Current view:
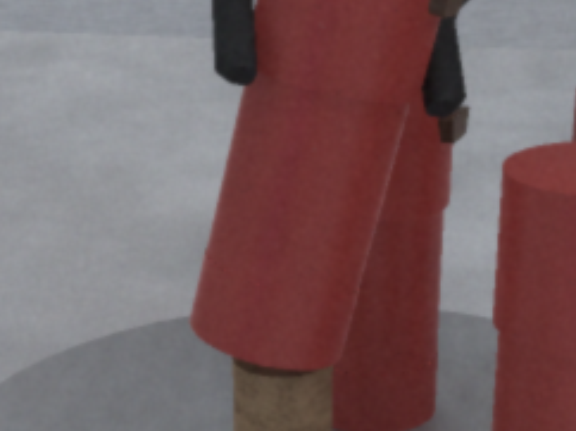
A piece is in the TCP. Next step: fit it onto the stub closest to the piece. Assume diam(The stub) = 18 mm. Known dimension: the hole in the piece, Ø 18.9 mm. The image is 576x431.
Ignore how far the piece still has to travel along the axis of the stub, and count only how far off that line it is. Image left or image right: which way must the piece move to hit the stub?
Image right
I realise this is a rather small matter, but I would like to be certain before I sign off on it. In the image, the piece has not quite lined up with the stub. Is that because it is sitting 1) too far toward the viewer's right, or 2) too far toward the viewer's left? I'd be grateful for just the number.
2
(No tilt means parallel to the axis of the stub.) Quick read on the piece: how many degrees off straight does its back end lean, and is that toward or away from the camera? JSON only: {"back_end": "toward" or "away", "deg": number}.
{"back_end": "away", "deg": 3}
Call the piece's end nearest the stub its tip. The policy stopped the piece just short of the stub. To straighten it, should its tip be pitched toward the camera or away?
Its tip should be pitched away from the camera.
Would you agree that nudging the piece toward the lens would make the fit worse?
Yes
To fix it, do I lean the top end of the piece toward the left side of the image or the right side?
Left side
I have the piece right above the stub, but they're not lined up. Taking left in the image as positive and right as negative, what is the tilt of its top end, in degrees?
-14°
